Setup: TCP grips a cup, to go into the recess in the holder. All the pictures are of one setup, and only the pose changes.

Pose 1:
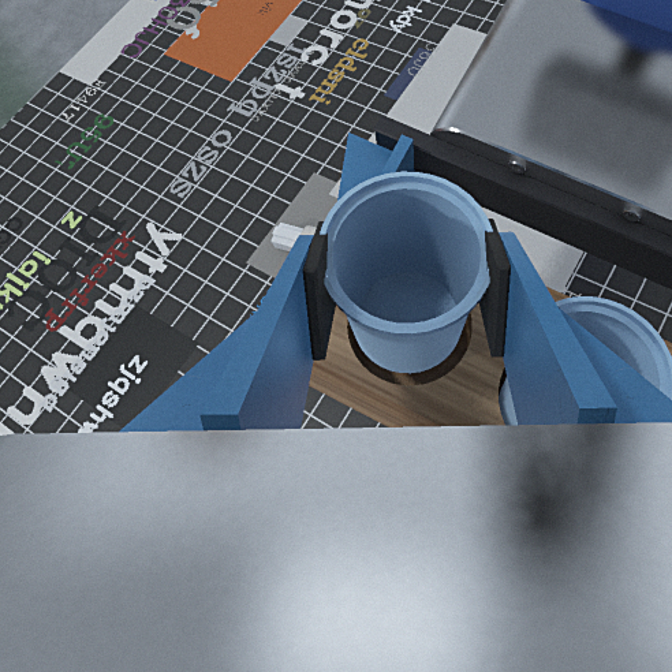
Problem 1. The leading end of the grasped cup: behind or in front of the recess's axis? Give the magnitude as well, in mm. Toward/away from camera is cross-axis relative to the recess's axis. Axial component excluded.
Behind, 1 mm
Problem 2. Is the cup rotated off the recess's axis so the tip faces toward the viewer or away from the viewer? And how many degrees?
0°
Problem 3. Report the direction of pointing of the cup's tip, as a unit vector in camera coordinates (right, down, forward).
[0.00, 0.37, 0.93]
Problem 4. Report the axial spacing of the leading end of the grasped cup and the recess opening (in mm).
1 mm

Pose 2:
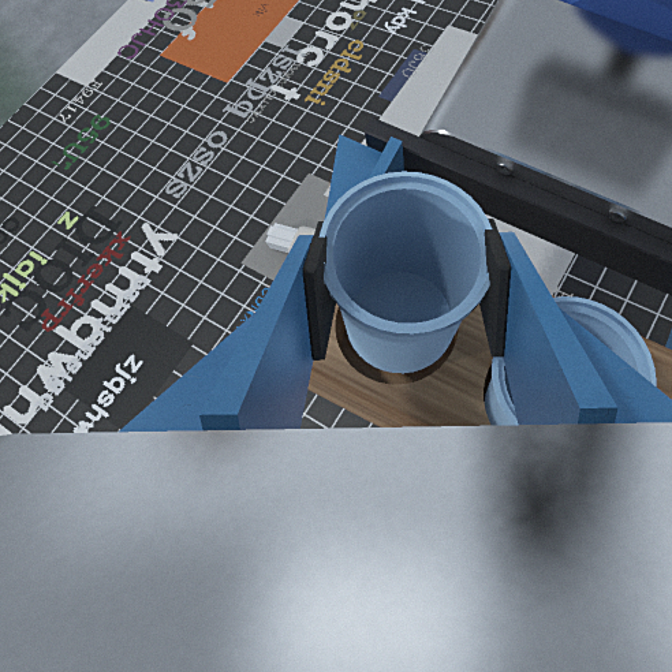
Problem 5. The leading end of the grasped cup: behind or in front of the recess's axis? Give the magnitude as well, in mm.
0 mm
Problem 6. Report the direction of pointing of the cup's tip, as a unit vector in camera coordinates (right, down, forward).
[-0.05, 0.37, 0.93]
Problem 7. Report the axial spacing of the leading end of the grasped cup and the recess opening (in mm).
3 mm
